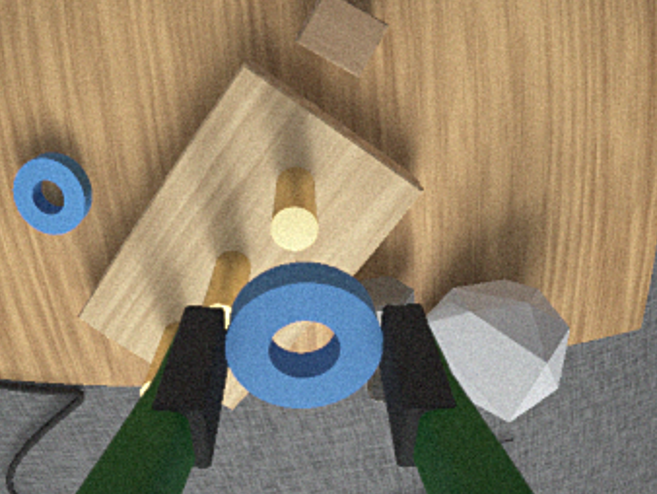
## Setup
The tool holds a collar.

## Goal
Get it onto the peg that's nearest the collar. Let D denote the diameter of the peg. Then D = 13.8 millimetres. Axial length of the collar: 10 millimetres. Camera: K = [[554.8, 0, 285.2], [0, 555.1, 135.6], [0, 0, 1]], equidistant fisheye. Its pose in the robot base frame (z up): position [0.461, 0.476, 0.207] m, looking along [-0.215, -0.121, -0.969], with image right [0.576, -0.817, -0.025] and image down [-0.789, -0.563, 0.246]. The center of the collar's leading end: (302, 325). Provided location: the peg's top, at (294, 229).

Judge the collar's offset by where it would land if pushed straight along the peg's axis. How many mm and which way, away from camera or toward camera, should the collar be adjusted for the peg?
4.6 mm toward the camera.

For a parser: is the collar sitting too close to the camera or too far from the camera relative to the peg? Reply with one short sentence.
It is too far from the camera.

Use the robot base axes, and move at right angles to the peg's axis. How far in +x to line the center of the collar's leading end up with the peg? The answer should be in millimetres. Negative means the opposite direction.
+2.4

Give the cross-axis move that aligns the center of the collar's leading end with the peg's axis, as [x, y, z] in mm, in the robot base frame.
[2.4, 4.5, 0.0]

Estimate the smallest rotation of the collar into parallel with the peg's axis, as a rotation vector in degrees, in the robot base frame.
[-2, -2, 0]

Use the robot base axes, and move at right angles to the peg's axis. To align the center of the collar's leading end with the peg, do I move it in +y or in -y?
+y

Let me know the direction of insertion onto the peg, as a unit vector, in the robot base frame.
[0.00, 0.00, -1.00]

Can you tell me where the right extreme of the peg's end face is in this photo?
(318, 229)

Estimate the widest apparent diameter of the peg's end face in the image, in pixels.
47 px

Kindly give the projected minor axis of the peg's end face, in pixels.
43 px

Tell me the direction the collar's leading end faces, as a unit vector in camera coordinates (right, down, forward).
[-0.02, -0.24, 0.97]

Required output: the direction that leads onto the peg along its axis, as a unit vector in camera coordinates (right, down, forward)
[0.03, -0.25, 0.97]

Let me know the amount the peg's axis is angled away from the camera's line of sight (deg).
24°

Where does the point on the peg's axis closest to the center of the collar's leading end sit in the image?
(292, 308)

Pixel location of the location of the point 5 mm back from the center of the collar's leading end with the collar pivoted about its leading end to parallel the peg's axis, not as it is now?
(302, 338)

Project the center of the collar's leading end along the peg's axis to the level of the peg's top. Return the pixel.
(302, 243)

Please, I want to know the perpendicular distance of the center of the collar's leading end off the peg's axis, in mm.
5.1 mm

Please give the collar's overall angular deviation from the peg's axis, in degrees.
3°
